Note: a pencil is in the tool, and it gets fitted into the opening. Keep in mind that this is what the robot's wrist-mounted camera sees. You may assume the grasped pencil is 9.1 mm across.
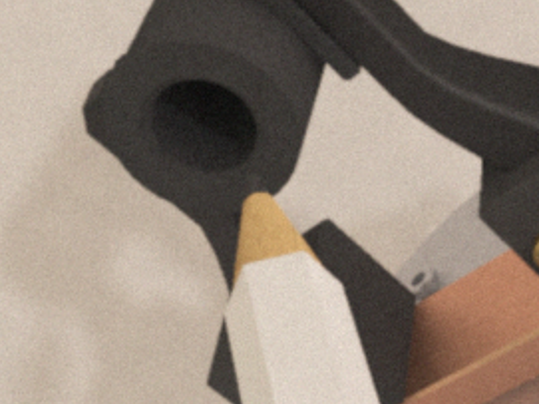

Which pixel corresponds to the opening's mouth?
(201, 132)
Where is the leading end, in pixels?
(252, 179)
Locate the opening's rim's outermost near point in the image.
(216, 89)
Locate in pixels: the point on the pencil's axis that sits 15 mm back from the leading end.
(280, 288)
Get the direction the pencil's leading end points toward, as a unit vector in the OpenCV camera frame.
[-0.19, -0.66, 0.73]
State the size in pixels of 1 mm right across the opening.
10.9
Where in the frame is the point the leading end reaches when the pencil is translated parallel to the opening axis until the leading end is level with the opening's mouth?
(275, 111)
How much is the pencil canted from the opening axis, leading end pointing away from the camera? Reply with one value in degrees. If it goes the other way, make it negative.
9
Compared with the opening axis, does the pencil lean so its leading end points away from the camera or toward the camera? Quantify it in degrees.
9 degrees away
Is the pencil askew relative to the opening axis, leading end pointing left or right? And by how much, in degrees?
17 degrees left
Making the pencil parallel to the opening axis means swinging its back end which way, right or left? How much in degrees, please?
17 degrees left
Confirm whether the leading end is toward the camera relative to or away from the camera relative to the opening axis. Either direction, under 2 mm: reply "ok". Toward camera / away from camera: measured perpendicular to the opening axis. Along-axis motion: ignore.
toward
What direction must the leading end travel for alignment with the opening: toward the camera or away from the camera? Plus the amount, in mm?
5.2 mm away
